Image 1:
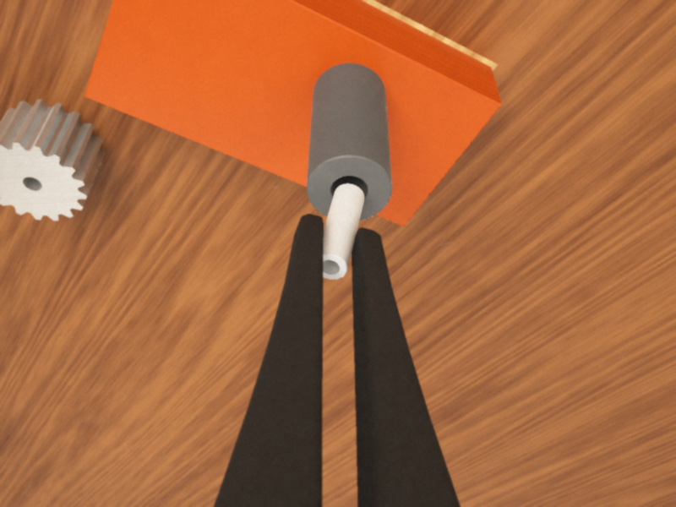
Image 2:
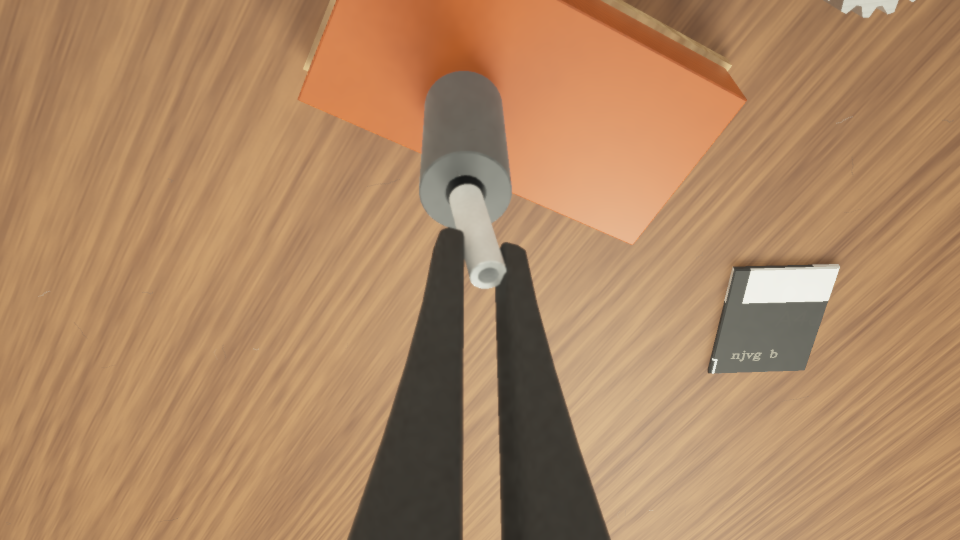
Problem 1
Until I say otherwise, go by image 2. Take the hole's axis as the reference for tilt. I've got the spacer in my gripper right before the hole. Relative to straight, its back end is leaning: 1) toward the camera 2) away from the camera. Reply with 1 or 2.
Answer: 2

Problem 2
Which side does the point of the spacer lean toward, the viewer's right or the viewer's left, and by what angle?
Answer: The viewer's left, 9°

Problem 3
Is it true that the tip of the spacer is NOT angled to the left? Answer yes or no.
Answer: no

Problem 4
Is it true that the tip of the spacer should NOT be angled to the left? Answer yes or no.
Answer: yes
